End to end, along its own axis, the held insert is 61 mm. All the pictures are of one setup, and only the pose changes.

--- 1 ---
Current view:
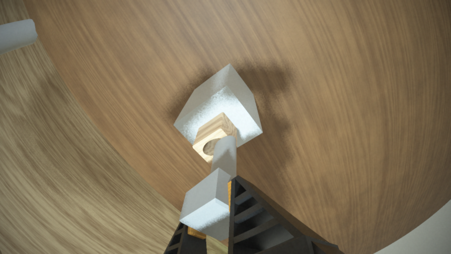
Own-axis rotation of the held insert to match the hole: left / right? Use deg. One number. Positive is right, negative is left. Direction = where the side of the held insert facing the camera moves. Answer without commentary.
10
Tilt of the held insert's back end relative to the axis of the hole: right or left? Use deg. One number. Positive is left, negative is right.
0
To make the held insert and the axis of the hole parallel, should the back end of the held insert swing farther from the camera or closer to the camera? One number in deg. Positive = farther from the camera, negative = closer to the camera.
0

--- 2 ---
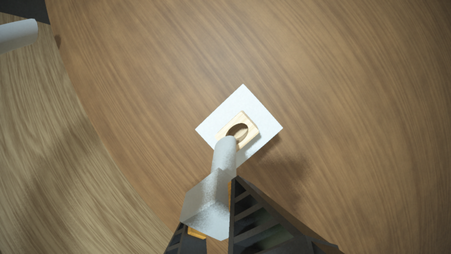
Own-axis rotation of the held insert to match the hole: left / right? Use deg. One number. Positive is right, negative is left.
2
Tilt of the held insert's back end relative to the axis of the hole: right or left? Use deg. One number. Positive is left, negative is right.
-4
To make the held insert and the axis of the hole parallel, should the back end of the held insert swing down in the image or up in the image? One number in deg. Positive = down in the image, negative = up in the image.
-21

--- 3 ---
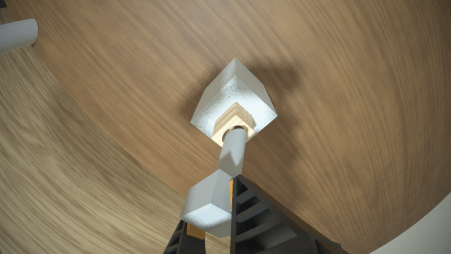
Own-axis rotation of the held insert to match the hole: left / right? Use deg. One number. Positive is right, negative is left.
2
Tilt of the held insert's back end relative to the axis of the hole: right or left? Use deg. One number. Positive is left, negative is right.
7
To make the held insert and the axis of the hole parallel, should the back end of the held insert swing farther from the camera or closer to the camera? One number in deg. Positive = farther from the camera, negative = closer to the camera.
-7

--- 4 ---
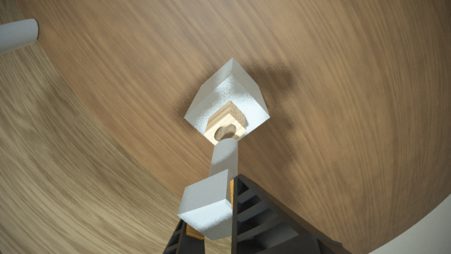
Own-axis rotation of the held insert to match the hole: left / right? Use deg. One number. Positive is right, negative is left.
-9
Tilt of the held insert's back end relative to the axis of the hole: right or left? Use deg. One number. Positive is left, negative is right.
1
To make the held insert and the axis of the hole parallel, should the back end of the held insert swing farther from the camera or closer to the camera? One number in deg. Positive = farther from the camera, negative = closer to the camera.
1
